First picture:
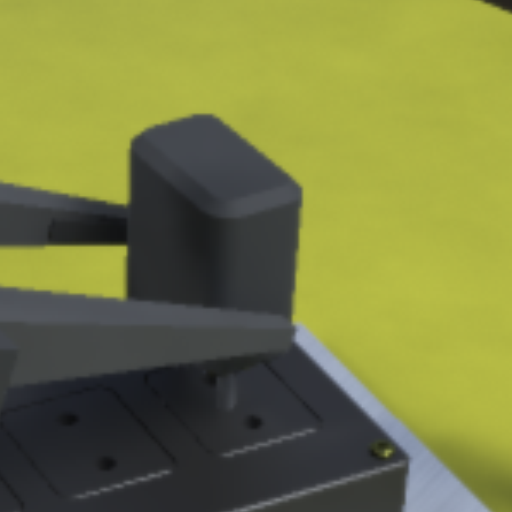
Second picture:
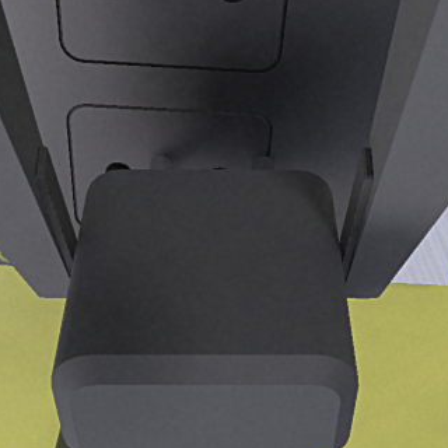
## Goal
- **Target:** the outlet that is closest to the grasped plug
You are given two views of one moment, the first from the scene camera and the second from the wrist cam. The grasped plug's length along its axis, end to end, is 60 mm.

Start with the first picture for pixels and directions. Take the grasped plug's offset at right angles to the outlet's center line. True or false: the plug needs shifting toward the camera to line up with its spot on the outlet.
True

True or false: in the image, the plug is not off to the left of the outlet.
False

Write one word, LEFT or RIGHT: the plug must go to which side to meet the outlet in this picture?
RIGHT

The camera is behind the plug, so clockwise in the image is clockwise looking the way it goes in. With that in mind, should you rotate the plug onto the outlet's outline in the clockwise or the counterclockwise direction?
Rotate it in the clockwise direction.
